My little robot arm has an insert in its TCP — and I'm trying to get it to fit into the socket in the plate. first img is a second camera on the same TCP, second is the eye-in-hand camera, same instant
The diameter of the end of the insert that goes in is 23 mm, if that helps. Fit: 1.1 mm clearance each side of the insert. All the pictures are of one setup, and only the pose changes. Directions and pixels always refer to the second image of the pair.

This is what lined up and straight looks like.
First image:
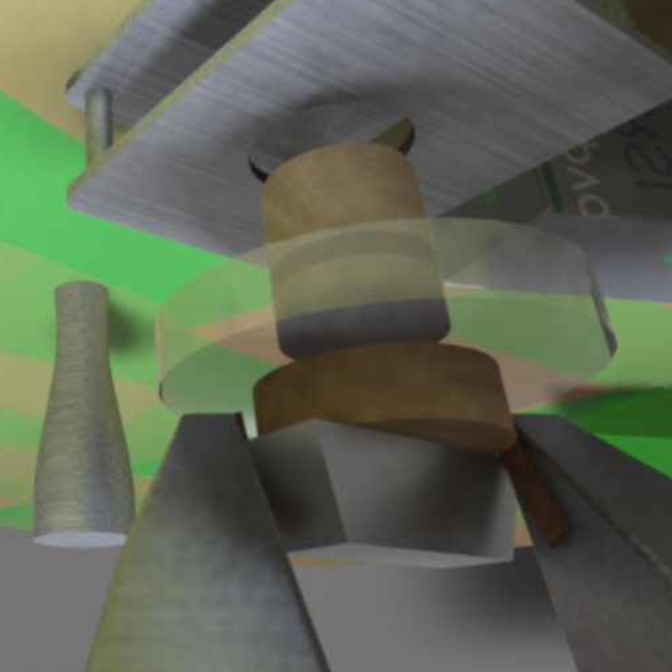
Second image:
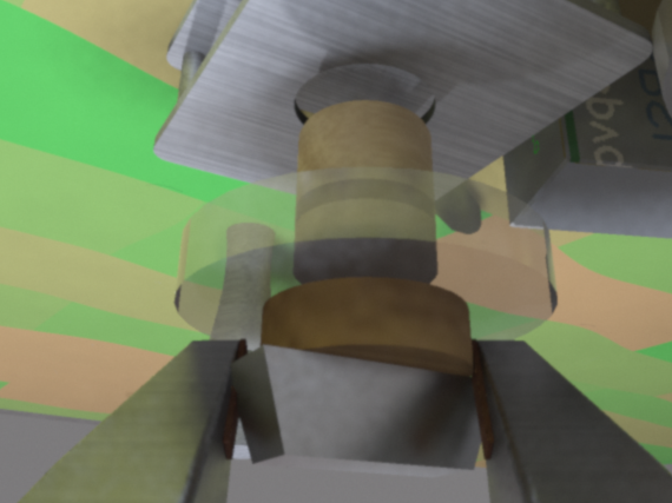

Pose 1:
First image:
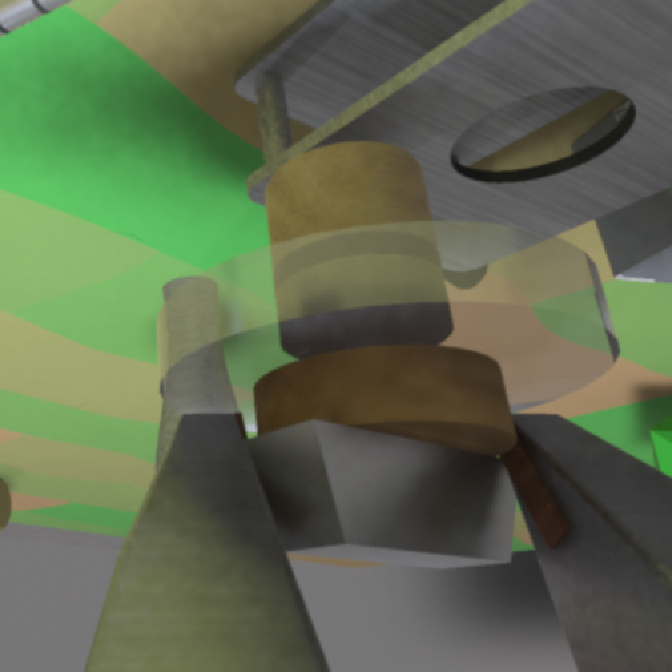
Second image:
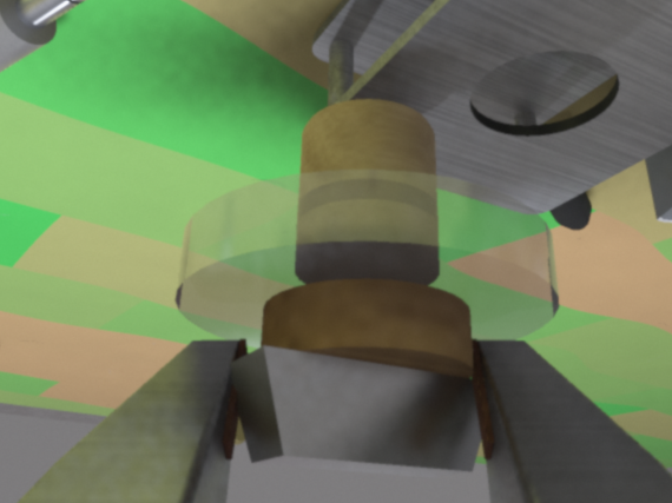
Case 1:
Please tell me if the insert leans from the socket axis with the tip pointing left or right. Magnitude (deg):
1° right

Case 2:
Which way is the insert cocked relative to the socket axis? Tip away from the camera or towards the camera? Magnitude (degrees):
1° towards

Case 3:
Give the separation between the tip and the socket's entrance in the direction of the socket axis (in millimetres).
5

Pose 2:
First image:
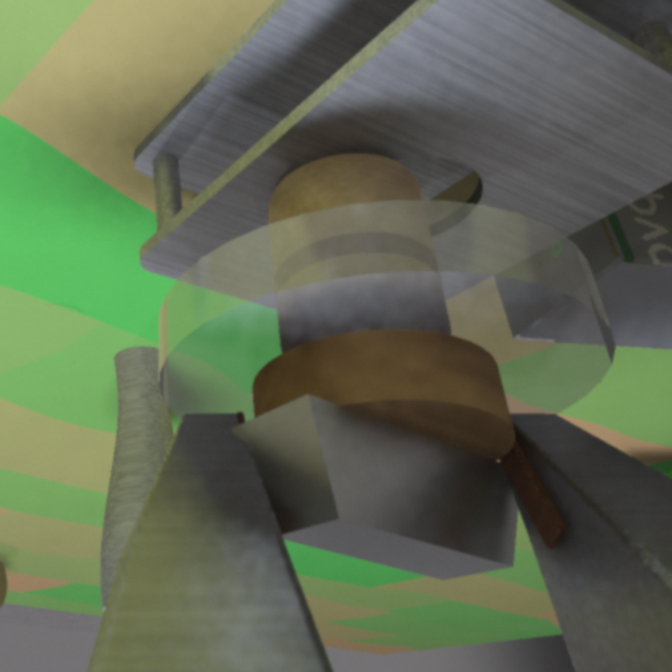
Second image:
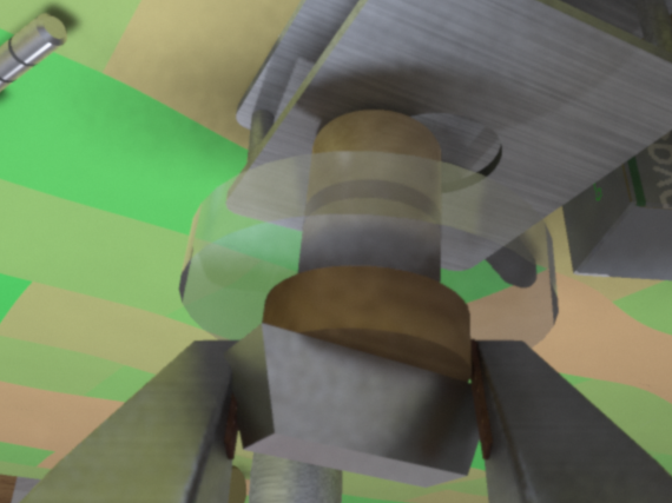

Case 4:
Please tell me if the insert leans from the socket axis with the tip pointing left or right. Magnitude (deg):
3° right

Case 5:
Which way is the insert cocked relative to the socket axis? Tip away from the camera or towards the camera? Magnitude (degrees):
1° away

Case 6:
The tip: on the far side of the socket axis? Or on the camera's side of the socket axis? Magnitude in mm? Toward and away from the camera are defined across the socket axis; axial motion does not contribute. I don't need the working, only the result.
4 mm to the camera's side

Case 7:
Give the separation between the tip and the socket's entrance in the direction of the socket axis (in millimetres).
1

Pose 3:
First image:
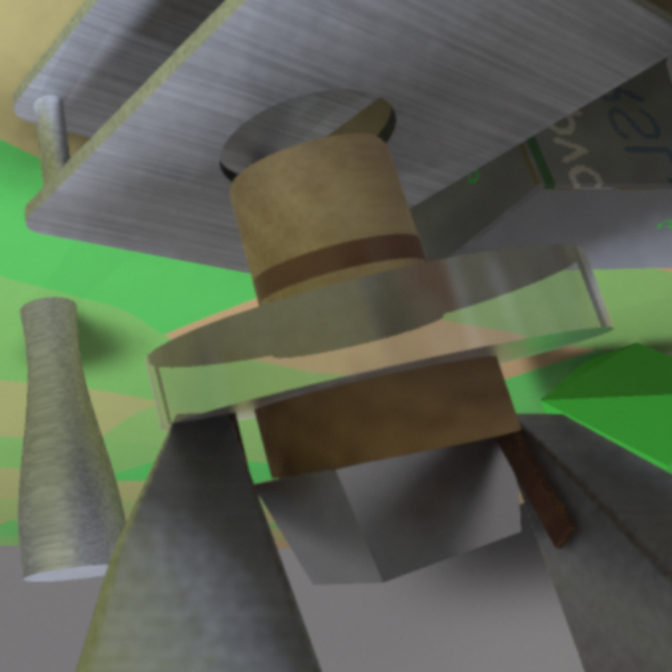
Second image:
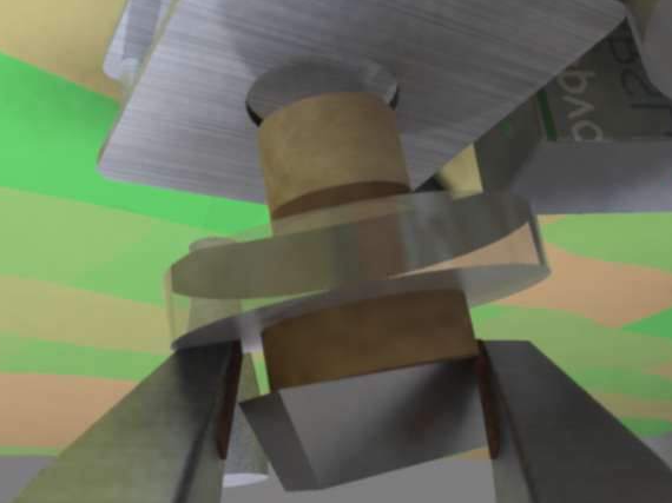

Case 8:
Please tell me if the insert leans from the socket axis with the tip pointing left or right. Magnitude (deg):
5° left

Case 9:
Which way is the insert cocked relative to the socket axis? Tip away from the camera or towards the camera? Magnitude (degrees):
11° towards

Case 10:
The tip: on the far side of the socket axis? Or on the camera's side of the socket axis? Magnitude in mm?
2 mm to the far side

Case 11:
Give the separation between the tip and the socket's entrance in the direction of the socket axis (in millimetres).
2

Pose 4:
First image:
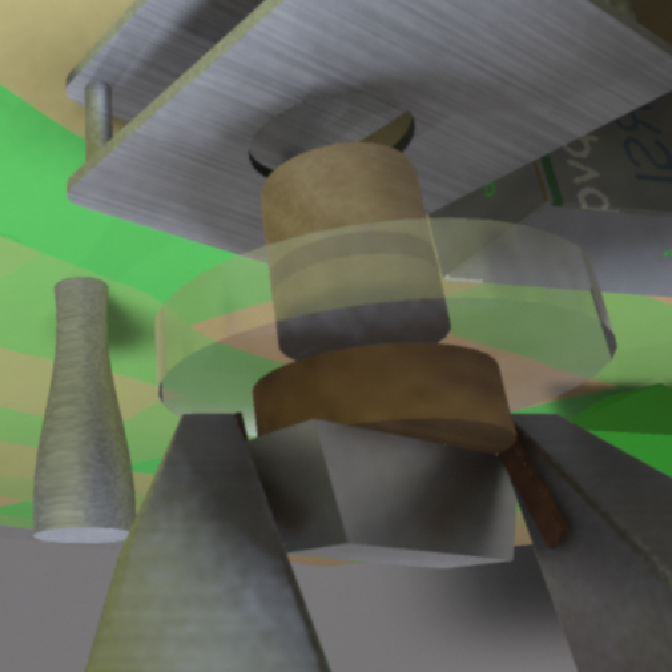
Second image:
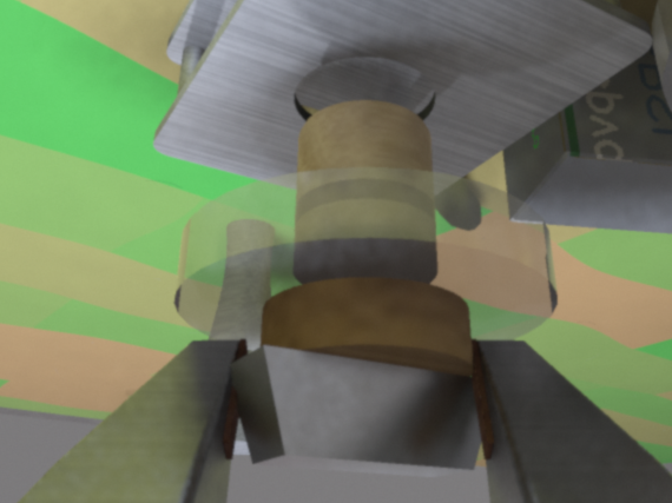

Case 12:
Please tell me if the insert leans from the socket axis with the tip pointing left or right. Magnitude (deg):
0°

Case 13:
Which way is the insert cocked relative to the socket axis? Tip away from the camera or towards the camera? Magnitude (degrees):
0°

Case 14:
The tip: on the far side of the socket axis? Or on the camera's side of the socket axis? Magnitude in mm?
0 mm

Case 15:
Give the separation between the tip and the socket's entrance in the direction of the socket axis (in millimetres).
7
